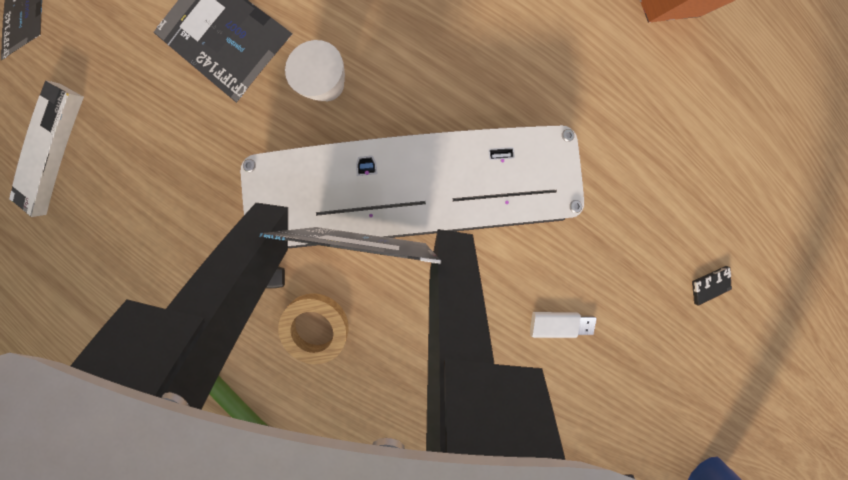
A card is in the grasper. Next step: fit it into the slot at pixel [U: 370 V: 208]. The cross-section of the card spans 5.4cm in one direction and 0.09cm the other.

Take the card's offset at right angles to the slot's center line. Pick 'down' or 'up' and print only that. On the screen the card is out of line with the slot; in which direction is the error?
down
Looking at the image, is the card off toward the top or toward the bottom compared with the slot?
It's off toward the bottom of the image.
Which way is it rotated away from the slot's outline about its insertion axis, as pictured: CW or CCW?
CW
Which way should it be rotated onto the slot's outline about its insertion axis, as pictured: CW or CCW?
CCW
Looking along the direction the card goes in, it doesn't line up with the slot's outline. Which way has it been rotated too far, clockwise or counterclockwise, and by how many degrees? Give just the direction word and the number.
clockwise 14.2
